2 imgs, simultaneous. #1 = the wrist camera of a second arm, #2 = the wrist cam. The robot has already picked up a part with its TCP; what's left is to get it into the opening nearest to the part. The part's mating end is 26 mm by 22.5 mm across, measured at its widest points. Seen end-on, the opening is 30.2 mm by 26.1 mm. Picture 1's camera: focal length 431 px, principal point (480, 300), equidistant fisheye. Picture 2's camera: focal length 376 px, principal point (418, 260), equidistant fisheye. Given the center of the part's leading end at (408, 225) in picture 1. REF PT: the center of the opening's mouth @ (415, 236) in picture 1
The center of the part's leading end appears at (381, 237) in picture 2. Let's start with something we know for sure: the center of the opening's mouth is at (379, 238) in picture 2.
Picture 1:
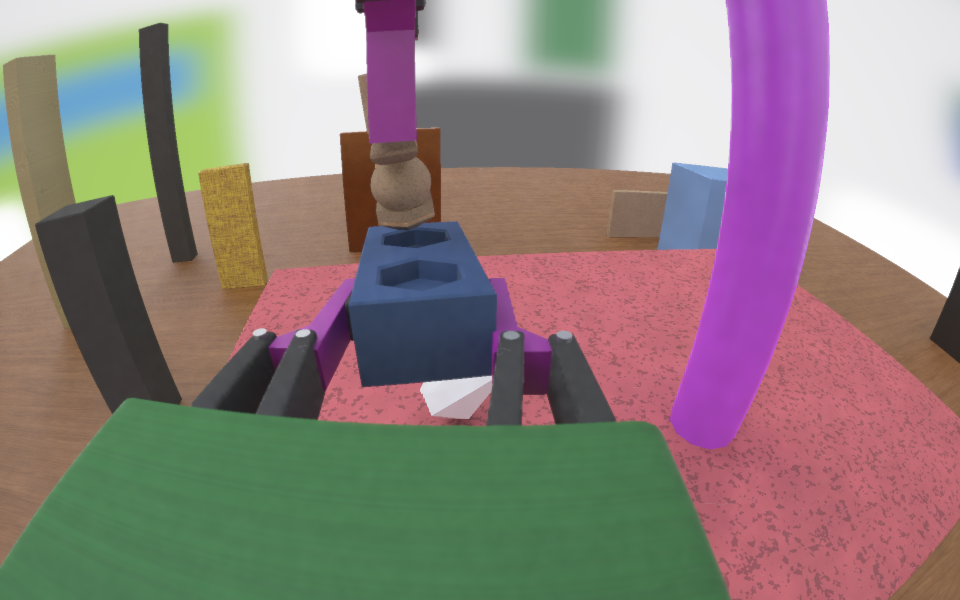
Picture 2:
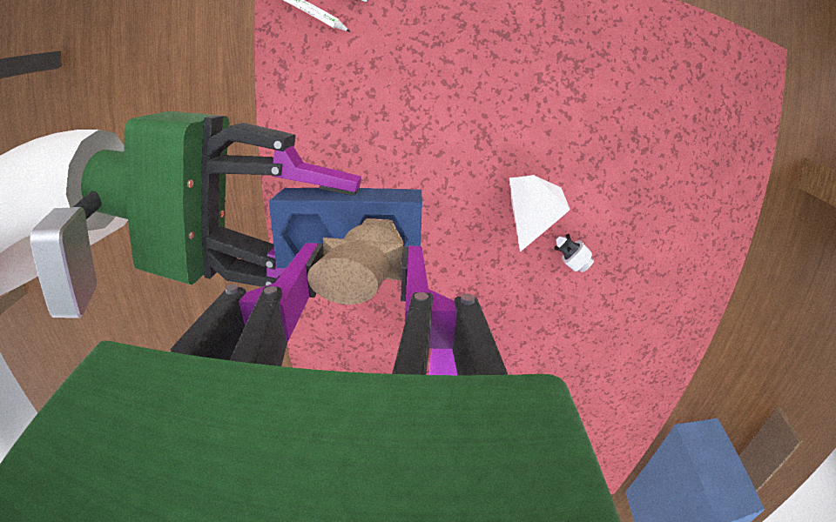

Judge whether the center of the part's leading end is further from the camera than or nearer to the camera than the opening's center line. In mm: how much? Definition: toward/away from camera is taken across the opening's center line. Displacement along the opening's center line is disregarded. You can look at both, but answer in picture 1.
further, 2 mm
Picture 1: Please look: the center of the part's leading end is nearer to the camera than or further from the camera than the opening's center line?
further
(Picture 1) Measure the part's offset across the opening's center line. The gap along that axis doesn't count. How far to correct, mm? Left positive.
-3 mm
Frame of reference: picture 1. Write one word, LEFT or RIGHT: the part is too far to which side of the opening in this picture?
LEFT
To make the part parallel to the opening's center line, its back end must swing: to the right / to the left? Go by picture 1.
right
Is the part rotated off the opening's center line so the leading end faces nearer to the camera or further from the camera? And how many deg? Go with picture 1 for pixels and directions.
further, 9 degrees
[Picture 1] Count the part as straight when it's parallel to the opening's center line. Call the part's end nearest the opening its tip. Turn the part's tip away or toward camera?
toward
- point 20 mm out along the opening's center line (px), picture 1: (412, 189)
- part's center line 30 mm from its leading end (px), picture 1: (396, 155)
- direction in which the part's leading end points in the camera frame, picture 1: [0.09, 0.82, 0.56]
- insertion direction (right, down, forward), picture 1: [0.01, 0.91, 0.41]
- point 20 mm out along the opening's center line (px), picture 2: (375, 253)
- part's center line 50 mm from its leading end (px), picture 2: (352, 269)
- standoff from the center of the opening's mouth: 5 mm
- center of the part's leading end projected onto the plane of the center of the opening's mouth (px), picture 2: (382, 234)
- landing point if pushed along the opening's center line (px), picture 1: (408, 236)
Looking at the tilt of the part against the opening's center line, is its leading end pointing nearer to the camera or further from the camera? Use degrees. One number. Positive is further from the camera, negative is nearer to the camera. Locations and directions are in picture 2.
4
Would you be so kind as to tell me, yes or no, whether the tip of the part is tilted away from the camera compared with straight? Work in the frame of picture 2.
Yes
